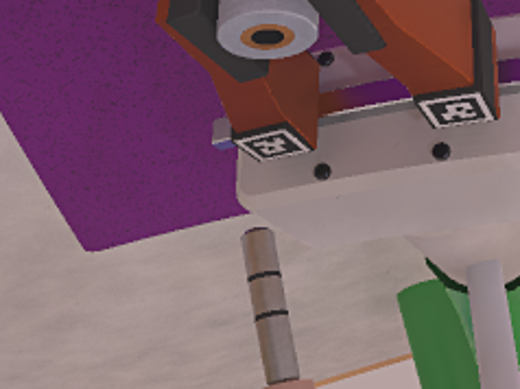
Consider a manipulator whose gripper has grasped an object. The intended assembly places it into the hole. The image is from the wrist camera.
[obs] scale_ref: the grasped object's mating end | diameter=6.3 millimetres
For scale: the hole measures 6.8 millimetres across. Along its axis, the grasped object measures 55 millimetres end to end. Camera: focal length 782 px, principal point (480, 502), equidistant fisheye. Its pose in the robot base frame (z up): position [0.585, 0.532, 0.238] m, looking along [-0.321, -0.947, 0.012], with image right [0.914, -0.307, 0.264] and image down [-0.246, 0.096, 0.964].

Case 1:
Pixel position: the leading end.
(256, 231)

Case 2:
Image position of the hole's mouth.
(267, 37)

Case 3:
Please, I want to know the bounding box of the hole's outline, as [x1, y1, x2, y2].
[250, 29, 284, 45]

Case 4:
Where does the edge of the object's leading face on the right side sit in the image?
(268, 228)

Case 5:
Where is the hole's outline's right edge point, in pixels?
(284, 36)

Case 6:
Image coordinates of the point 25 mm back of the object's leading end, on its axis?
(279, 359)

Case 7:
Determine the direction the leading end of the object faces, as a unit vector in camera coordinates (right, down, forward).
[-0.20, -0.98, -0.08]

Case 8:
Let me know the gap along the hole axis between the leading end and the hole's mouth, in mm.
41.7 mm

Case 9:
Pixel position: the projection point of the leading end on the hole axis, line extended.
(265, 230)

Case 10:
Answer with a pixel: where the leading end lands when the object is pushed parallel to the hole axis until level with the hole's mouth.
(259, 37)

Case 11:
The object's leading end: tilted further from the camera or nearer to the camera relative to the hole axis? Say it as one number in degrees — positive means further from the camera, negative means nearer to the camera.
2

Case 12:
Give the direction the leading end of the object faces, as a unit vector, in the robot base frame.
[0.08, 0.05, -1.00]

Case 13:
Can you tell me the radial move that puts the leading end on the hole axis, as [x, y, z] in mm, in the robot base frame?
[1.5, -0.7, 0.3]

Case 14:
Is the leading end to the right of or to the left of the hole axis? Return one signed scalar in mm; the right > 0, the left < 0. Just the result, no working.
-1.6

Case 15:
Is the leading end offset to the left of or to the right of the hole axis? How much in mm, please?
left, 1.6 mm

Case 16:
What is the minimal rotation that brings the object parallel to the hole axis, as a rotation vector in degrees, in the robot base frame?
[-3, -8, -1]

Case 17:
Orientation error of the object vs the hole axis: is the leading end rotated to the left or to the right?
left

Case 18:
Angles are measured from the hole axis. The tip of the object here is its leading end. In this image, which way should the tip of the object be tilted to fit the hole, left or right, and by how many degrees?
Right, 8 degrees

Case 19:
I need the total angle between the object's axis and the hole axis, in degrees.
9 degrees
